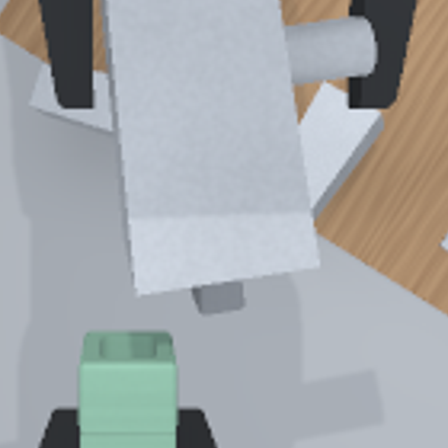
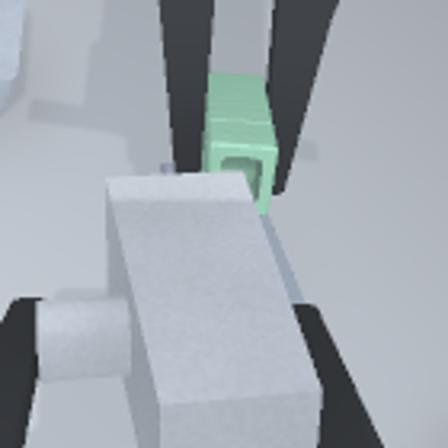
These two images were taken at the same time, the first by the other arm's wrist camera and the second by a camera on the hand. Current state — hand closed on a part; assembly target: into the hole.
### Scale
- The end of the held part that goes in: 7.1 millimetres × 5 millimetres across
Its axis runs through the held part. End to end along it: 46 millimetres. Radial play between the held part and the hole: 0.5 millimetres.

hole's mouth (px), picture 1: [128, 346]
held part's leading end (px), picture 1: [217, 301]
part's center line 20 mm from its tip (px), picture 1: [195, 122]
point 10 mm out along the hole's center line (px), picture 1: [128, 252]
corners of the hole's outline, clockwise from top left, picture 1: [100, 335], [155, 335], [158, 358], [97, 358]
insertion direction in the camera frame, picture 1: [0.00, 0.99, 0.12]
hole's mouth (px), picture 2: [239, 181]
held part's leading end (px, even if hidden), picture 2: [167, 219]
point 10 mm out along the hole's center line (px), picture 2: [244, 223]
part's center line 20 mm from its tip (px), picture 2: [191, 301]
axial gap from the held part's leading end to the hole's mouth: 4 mm
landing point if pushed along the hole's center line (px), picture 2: [168, 204]
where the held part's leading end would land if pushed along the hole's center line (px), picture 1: [217, 333]
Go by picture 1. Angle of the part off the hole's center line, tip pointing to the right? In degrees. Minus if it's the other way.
8
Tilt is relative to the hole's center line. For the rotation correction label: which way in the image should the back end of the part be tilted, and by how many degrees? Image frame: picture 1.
Right, 8°
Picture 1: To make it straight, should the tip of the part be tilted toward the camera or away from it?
The tip should be tilted 8° toward the camera.
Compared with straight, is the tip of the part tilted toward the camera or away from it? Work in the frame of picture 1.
The tip is tilted 8° away from the camera.
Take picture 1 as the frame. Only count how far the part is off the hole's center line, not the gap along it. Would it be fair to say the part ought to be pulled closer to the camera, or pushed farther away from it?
pulled
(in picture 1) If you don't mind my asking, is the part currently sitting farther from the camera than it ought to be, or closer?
farther
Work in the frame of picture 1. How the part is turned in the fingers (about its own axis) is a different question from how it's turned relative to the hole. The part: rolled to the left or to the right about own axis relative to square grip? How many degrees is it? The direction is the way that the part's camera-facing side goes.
0 degrees
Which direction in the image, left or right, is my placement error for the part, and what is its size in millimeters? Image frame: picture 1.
Right, 10 mm
